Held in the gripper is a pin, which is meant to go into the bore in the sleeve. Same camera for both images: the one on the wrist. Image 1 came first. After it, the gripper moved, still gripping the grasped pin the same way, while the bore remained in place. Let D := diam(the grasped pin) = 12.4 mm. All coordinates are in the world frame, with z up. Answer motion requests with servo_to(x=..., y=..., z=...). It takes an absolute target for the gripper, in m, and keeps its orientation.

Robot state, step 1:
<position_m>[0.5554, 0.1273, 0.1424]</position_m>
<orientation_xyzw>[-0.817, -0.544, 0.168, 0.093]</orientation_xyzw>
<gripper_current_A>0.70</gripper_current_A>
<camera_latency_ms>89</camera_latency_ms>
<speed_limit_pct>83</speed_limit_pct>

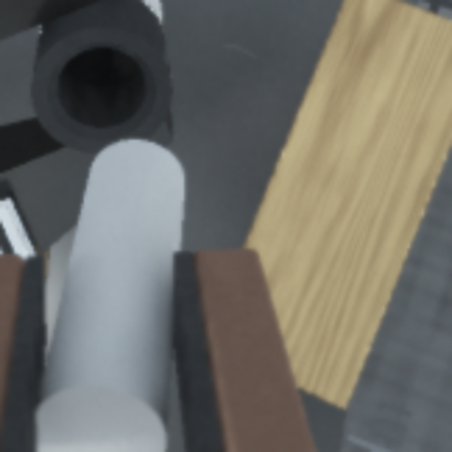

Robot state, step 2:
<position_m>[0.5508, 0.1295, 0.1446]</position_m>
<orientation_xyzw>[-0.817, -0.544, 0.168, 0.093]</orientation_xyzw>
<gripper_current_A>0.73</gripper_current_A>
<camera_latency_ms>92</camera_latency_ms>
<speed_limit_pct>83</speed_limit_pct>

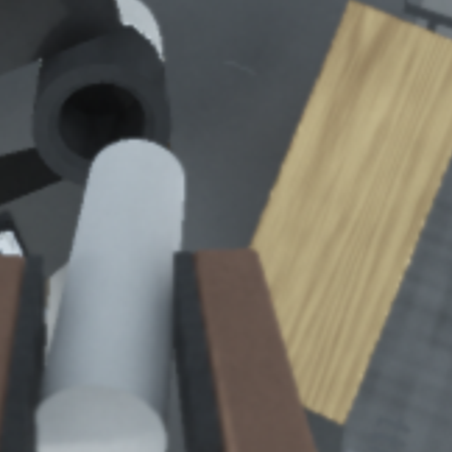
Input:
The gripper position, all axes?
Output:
[0.5508, 0.1295, 0.1446]
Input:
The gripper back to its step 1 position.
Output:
servo_to(x=0.5554, y=0.1273, z=0.1424)
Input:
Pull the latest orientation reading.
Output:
[-0.817, -0.544, 0.168, 0.093]
